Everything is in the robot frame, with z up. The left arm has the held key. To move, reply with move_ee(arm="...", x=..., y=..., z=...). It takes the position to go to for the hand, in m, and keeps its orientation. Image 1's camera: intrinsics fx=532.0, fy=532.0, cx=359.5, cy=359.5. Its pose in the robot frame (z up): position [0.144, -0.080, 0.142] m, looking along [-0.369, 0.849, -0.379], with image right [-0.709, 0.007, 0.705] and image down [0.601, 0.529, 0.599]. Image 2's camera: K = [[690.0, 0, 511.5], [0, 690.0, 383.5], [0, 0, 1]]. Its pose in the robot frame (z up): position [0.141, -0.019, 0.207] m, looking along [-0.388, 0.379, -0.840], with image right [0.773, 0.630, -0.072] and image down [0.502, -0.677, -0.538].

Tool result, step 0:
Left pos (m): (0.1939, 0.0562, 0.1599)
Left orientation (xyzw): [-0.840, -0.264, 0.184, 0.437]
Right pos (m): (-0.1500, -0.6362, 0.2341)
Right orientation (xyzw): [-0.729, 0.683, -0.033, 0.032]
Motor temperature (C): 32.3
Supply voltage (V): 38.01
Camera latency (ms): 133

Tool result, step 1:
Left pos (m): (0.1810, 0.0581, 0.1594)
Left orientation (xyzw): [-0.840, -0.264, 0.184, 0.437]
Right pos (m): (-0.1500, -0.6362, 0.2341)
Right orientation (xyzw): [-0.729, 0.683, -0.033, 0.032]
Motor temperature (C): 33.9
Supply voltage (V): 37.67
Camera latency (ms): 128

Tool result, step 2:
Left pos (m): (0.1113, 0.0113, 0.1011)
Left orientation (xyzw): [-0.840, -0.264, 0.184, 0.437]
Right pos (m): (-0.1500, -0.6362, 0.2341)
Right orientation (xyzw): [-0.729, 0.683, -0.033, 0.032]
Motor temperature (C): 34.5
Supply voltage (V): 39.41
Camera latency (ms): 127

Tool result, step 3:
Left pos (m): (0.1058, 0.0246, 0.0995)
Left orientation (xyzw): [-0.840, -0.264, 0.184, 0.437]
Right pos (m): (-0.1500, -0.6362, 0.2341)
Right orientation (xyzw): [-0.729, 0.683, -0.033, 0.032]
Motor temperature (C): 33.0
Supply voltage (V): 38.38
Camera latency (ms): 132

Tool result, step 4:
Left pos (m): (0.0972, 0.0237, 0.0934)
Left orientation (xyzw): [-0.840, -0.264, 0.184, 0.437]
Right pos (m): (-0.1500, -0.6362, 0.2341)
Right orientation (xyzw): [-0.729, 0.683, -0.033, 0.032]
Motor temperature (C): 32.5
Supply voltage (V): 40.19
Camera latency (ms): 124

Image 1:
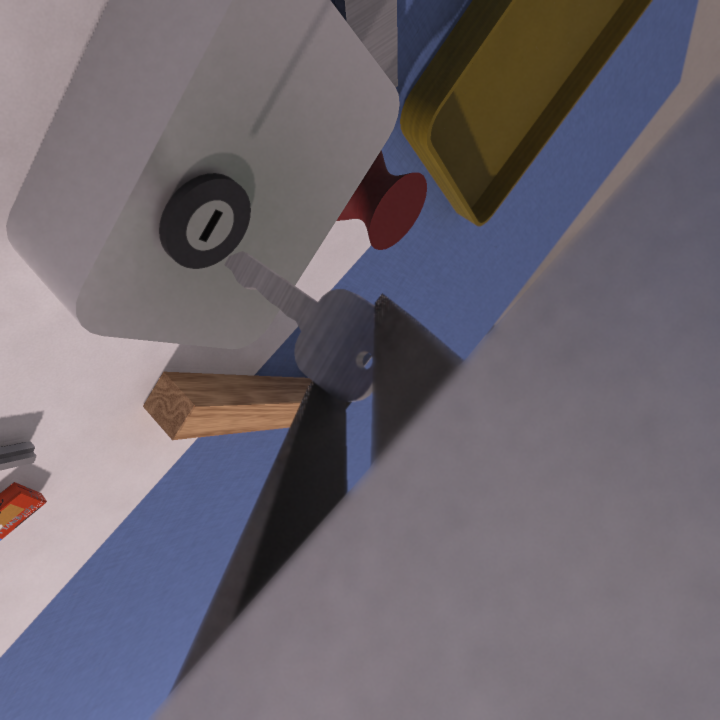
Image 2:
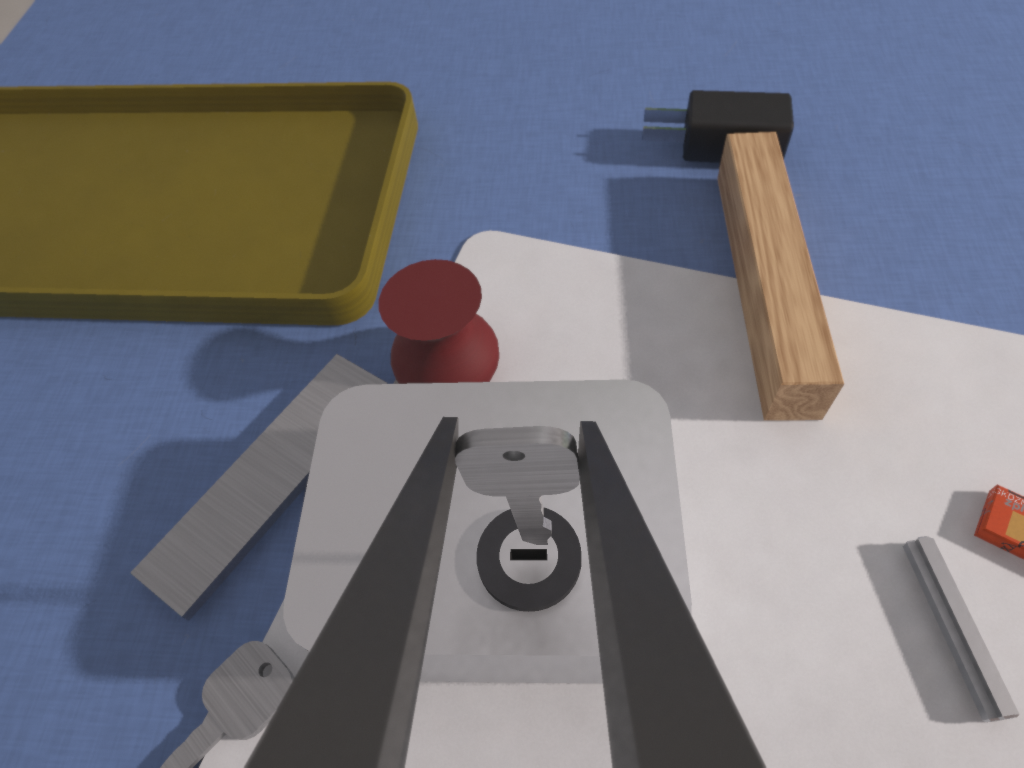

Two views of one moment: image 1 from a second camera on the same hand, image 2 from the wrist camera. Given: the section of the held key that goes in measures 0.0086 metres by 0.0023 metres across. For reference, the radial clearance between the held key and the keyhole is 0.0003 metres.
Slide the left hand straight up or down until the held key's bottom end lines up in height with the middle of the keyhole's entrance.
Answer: move_ee(arm="left", x=0.0972, y=0.0237, z=0.0816)
